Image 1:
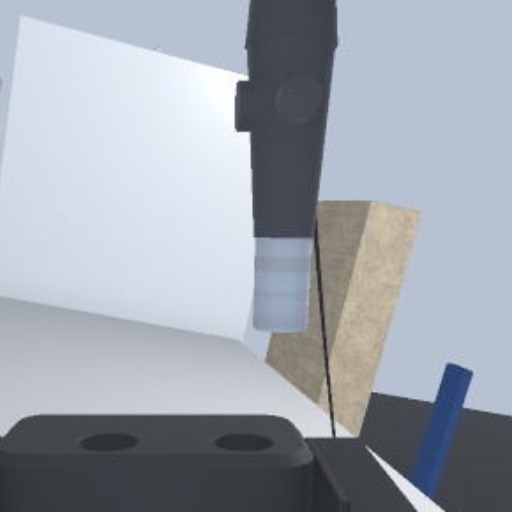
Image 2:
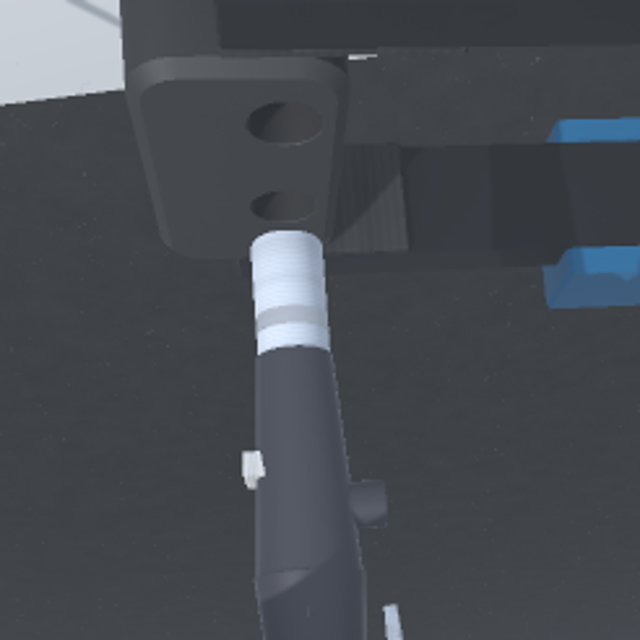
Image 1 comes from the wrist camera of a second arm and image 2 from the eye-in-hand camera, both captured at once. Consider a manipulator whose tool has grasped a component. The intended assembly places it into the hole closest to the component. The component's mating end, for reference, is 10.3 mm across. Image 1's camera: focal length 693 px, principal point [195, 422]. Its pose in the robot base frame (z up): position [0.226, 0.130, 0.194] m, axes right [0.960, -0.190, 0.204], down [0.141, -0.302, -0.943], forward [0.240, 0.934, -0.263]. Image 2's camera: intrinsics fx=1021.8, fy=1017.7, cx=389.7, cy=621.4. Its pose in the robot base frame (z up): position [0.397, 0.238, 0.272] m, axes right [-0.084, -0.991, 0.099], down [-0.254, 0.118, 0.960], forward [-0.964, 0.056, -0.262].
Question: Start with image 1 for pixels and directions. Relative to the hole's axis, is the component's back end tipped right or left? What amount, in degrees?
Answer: 0°

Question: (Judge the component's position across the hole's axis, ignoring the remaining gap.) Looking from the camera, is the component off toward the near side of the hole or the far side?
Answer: Far side

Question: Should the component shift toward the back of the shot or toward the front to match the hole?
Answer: Toward the front

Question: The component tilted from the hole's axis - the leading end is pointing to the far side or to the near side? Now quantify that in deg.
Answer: 0°

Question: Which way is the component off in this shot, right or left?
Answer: It's off to the right.

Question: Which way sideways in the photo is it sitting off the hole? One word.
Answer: right
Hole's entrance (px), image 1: [242, 442]
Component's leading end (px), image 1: [279, 328]
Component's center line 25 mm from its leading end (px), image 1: [285, 190]
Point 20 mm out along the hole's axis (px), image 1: [245, 340]
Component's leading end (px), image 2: [286, 245]
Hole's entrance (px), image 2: [285, 124]
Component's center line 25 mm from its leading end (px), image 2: [298, 414]
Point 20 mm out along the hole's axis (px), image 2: [294, 251]
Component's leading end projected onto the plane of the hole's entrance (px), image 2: [276, 99]
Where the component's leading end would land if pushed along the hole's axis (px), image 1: [275, 439]
